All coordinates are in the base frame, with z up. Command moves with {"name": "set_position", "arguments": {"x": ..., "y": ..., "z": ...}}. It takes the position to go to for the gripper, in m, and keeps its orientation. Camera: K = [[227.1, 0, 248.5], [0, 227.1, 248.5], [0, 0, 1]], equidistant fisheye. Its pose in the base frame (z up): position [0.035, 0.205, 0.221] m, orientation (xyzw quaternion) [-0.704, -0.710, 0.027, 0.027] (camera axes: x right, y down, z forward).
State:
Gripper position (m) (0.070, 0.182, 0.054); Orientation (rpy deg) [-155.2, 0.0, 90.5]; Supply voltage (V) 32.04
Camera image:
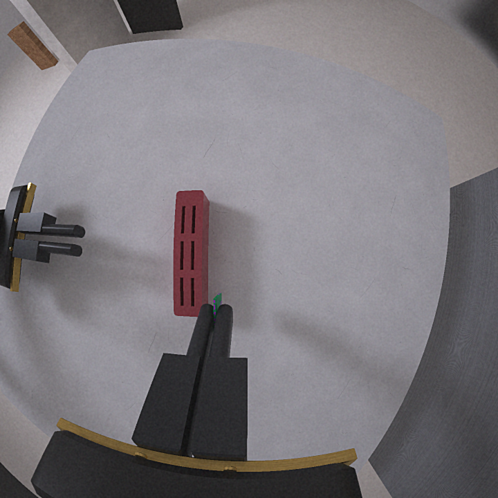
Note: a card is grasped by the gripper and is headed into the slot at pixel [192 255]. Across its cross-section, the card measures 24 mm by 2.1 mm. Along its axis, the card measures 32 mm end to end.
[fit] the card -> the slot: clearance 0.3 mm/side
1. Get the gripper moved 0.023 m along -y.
{"name": "set_position", "arguments": {"x": 0.070, "y": 0.159, "z": 0.054}}

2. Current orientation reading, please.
[-155.2, 0.0, 90.5]
